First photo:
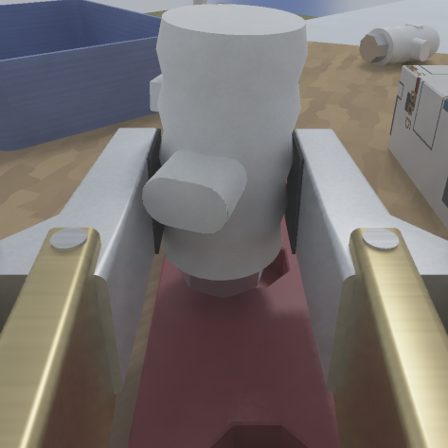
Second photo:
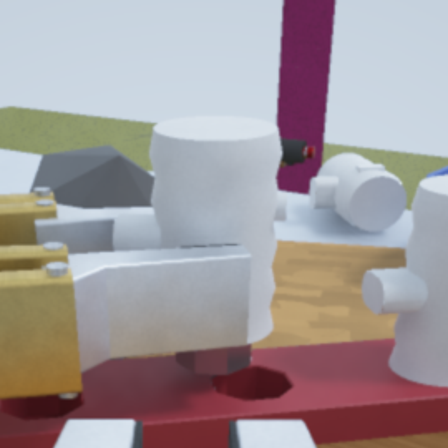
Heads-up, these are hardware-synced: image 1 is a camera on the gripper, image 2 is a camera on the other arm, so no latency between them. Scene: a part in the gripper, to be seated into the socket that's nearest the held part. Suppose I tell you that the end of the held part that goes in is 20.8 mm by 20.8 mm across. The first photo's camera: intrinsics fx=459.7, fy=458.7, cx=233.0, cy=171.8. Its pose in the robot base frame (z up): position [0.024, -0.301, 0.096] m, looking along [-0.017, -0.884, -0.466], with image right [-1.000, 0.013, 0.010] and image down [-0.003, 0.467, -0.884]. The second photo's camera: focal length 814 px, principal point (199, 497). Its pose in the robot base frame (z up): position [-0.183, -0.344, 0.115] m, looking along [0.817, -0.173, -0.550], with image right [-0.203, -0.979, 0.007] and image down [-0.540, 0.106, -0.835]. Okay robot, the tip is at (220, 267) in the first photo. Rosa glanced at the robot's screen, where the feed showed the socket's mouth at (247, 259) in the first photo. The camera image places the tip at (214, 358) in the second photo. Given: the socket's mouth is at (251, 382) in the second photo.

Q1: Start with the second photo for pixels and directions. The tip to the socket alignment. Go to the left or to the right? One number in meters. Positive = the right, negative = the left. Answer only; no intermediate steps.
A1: 0.0107

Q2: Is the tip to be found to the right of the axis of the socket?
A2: no

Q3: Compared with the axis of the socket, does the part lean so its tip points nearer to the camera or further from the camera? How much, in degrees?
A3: 3° further

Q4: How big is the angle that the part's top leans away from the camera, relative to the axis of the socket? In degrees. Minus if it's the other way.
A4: -3

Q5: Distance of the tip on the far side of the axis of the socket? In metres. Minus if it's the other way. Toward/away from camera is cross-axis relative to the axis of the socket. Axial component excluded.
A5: 0.0045
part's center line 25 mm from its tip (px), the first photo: (225, 181)
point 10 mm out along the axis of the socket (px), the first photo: (248, 229)
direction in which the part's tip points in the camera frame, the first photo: [-0.06, 0.87, 0.48]
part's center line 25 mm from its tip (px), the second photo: (214, 272)
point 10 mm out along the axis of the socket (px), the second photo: (253, 348)
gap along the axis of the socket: 0.0049 m
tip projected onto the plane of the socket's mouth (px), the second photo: (213, 374)
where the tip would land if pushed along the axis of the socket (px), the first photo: (220, 282)

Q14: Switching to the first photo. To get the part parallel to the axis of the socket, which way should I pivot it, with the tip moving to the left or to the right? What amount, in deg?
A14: 3° right

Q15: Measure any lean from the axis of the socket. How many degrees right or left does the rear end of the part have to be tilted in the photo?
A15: 3° left.
